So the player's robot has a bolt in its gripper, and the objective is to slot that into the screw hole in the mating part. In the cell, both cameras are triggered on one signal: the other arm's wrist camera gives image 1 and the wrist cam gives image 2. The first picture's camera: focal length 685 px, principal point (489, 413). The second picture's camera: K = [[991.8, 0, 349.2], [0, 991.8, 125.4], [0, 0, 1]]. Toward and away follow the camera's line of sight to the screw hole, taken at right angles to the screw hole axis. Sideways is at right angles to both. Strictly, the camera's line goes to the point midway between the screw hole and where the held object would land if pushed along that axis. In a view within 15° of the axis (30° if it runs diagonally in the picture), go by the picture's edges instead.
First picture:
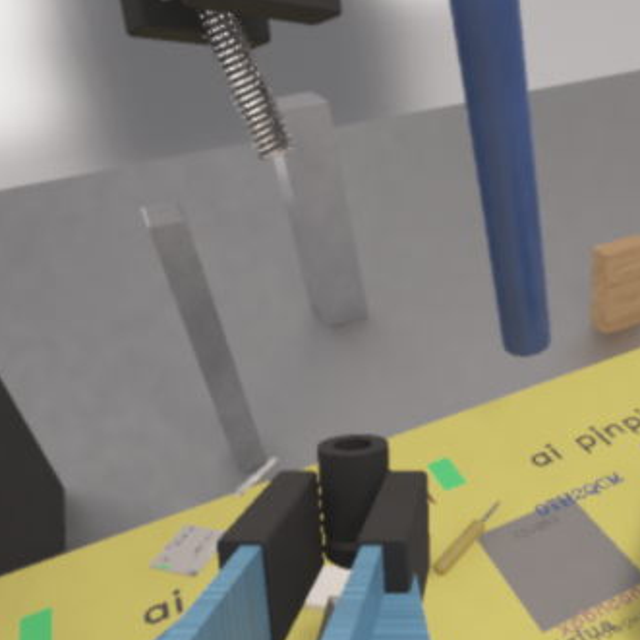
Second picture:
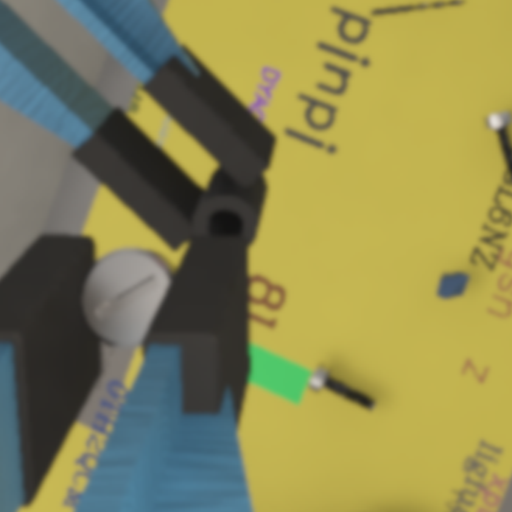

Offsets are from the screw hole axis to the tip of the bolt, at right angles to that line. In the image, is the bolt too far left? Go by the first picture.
Yes
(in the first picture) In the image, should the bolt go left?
No
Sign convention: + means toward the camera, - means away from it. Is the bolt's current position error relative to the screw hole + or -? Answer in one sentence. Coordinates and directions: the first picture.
The error is +.
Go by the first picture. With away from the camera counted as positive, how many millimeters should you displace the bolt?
7.9 mm
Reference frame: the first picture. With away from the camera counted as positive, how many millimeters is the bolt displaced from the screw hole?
-7.9 mm
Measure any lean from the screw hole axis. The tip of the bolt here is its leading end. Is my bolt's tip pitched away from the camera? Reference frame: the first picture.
Yes.
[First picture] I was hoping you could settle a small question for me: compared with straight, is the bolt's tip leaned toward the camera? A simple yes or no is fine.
No
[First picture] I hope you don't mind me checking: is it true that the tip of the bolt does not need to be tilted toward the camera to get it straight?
No
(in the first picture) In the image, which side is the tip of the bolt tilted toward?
Right
